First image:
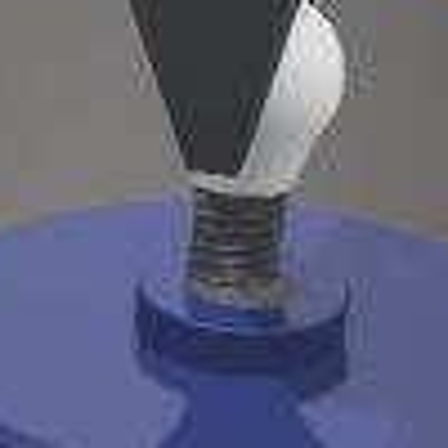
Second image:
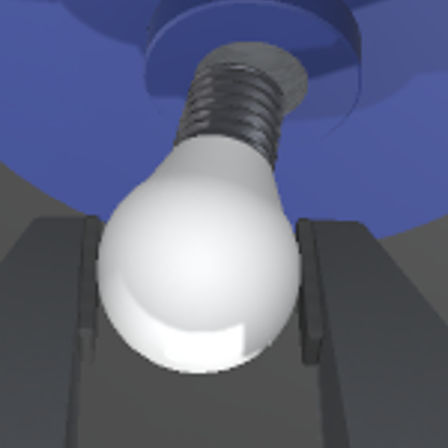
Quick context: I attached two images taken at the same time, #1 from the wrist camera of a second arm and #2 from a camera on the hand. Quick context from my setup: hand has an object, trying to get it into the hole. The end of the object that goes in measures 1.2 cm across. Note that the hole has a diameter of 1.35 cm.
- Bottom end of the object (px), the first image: x=231, y=273
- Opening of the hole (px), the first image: x=242, y=285
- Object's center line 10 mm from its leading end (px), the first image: x=240, y=197
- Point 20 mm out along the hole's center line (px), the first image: x=257, y=134
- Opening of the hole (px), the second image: x=251, y=82
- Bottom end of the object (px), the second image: x=237, y=96
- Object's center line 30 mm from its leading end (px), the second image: x=190, y=305
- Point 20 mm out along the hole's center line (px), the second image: x=241, y=216
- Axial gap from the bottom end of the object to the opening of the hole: 0.7 mm
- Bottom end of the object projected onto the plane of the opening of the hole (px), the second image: x=237, y=91
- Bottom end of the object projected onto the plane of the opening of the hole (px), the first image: x=231, y=278
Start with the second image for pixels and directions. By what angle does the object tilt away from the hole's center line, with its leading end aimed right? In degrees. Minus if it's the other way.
6
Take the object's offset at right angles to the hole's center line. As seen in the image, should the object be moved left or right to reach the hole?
Right
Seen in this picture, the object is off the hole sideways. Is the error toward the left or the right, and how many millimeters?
Toward the left, 1.5 mm
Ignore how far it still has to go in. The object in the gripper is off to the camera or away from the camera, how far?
Away from the camera, 1.7 mm.
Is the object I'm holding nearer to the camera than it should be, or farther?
It's farther than it should be.
